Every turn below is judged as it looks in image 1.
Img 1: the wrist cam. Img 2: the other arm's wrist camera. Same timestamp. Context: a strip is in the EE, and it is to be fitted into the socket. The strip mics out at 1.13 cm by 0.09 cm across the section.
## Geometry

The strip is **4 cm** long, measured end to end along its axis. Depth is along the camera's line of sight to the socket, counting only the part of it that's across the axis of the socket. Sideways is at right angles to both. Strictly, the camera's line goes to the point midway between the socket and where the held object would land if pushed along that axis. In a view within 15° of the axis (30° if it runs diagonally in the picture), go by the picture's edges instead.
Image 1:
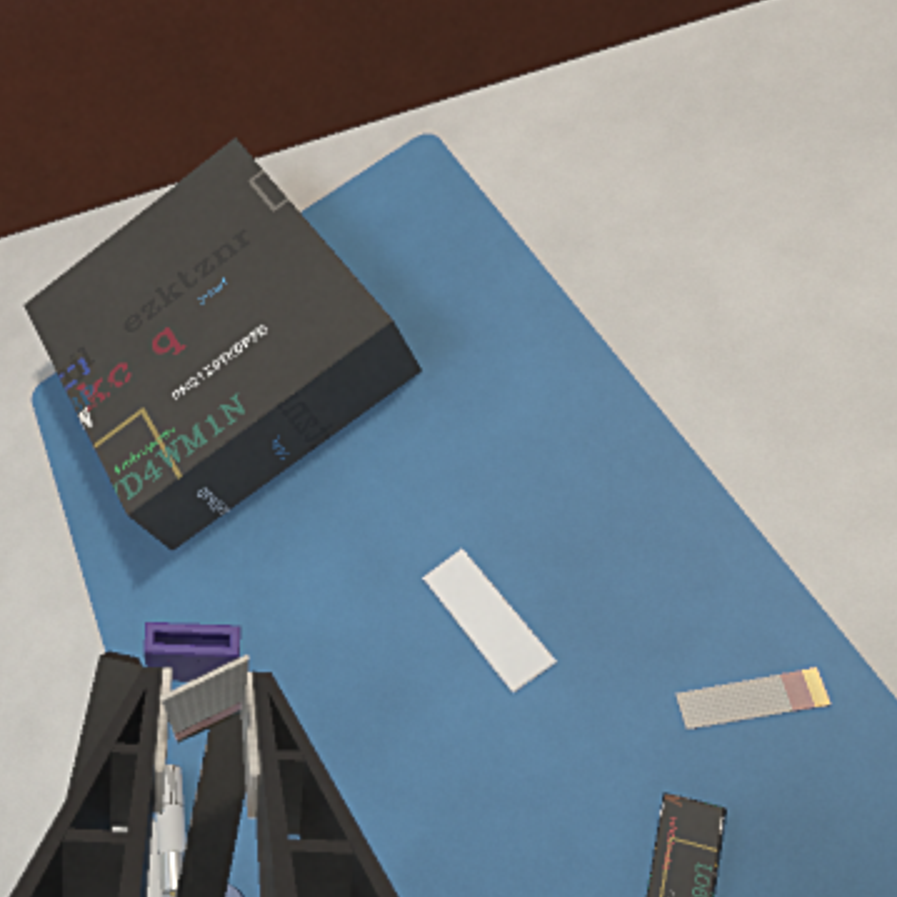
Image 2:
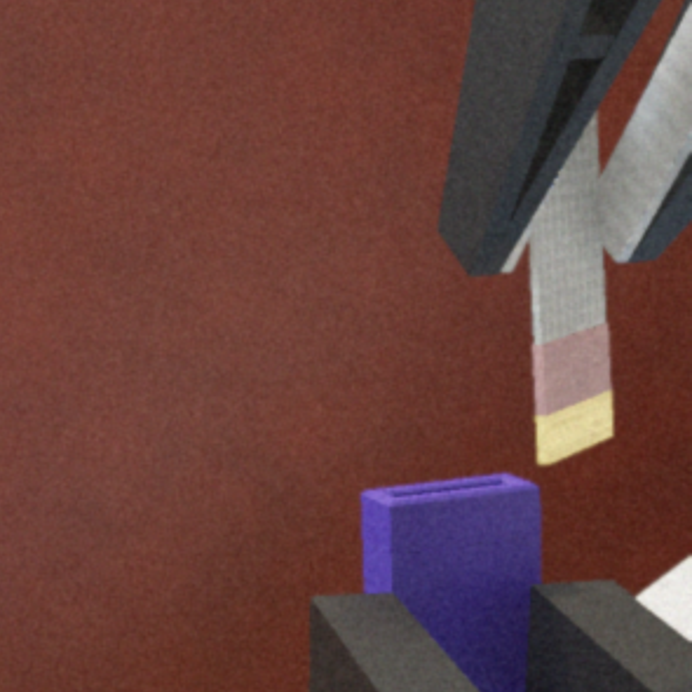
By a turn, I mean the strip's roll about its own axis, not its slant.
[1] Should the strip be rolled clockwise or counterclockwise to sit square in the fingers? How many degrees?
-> 27.5 deg clockwise
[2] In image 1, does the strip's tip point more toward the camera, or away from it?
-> away
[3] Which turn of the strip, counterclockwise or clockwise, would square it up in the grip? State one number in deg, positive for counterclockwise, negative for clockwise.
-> -27.5
